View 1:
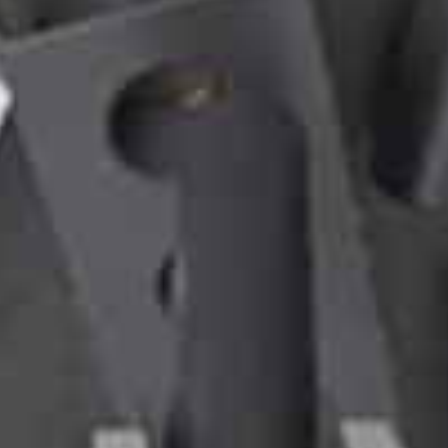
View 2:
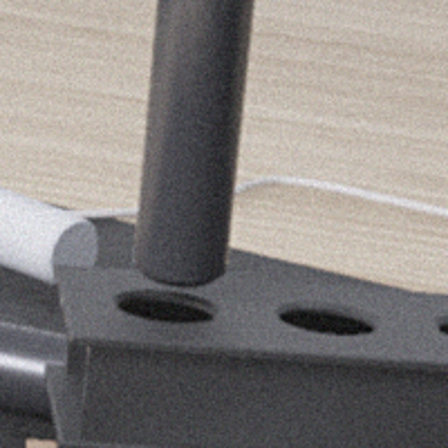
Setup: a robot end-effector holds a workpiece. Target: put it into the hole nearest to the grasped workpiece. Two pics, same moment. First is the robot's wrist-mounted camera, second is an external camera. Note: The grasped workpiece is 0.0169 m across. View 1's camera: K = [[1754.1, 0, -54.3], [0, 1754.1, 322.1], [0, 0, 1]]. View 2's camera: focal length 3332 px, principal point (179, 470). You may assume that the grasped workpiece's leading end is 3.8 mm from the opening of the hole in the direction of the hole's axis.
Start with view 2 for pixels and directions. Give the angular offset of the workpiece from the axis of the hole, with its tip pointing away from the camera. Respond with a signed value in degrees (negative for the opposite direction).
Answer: +7
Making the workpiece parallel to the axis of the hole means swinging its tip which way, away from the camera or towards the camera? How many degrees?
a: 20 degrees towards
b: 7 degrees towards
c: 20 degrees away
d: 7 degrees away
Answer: b
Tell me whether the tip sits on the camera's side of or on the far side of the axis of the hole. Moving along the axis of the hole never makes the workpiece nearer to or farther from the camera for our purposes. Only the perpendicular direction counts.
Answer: far side
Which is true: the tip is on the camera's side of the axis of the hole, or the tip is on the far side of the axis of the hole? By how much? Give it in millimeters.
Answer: far side, 9.0 mm
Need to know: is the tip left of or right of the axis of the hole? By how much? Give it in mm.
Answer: right, 1.5 mm
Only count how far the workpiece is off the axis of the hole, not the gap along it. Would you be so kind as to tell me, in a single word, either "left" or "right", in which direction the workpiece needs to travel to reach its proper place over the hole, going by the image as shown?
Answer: left
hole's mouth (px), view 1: (174, 123)
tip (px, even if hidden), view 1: (244, 138)
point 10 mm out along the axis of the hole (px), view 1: (180, 163)
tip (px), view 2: (179, 272)
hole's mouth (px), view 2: (166, 306)
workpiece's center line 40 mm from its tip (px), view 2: (200, 58)
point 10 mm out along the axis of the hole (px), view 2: (172, 251)
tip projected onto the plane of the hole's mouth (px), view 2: (176, 292)
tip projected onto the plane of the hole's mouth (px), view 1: (241, 124)
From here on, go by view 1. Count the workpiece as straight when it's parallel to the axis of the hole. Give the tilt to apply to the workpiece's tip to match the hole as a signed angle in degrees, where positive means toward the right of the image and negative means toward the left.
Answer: -7°
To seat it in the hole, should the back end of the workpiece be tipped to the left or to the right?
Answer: right
